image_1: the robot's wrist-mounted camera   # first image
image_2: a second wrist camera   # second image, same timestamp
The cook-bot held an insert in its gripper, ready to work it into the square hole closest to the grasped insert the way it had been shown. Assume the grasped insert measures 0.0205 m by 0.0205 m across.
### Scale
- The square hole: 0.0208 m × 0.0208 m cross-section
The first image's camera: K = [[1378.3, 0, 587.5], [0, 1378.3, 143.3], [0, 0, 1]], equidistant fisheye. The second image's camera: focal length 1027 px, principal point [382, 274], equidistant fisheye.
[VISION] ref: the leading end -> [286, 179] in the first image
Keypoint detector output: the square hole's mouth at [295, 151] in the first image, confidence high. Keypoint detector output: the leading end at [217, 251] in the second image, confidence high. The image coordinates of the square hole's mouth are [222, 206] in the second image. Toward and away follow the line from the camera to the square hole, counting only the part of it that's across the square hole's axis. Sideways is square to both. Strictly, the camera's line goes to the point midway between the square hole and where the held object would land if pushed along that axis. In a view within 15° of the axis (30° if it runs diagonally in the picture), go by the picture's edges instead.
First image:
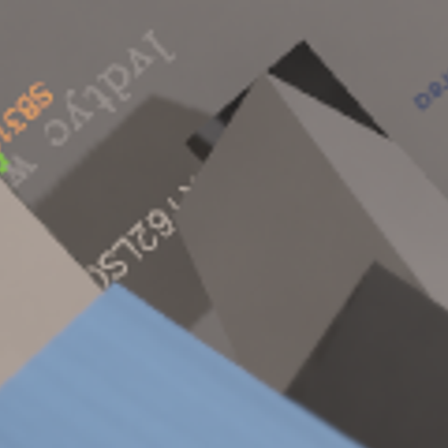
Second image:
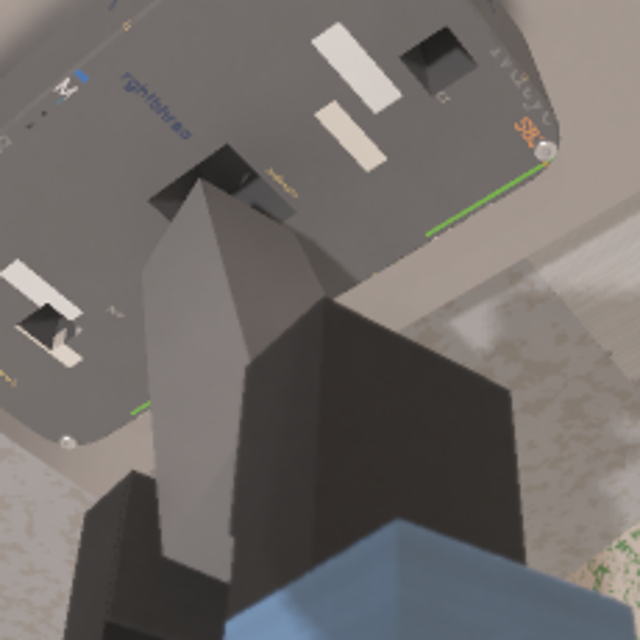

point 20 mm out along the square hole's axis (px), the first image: [282, 193]
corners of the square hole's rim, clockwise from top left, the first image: [184, 142], [303, 39], [408, 159], [289, 258]
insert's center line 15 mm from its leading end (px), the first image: [322, 233]
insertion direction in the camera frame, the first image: [-0.13, -0.24, 0.96]
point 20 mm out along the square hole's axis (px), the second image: [215, 272]
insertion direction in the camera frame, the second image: [-0.06, -0.64, 0.76]
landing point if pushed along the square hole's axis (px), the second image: [222, 206]
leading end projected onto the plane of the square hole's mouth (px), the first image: [295, 151]
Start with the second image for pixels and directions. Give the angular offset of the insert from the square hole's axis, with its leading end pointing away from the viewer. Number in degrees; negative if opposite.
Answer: 21
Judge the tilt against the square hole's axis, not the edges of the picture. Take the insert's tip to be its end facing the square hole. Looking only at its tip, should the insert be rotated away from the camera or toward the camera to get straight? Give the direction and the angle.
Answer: Toward the camera, 21°
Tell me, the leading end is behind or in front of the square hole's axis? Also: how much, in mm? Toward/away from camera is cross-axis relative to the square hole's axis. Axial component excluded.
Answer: 0.0 mm
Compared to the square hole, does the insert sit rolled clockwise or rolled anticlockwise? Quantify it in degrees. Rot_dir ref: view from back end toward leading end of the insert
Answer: 16° anticlockwise
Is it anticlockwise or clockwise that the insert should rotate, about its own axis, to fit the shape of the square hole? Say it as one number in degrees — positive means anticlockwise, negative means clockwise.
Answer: -16
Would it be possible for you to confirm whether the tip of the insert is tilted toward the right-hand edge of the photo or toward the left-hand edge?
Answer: It is tilted toward the left-hand edge.
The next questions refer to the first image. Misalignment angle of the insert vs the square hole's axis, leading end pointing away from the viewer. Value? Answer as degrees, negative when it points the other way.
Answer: -2
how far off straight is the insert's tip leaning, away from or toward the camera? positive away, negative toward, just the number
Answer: -2°
